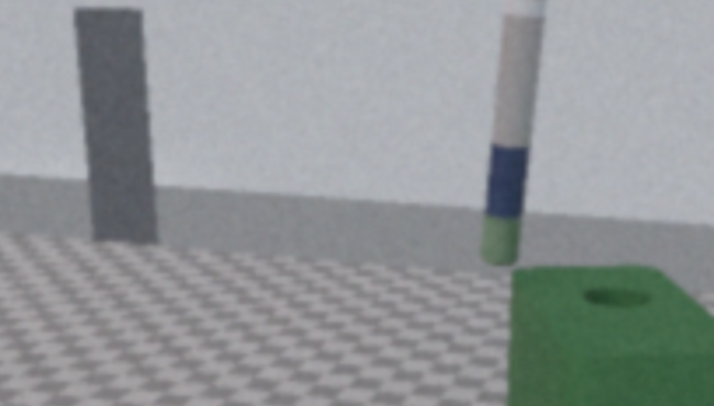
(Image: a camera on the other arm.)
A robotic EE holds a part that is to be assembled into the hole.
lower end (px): [498, 261]
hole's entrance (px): [616, 297]
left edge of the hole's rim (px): [581, 295]
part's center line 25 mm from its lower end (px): [509, 158]
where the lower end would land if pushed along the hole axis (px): [498, 270]
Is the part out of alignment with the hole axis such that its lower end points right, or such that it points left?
left
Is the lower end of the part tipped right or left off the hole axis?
left
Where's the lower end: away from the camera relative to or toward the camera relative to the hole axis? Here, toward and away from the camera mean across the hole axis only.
away
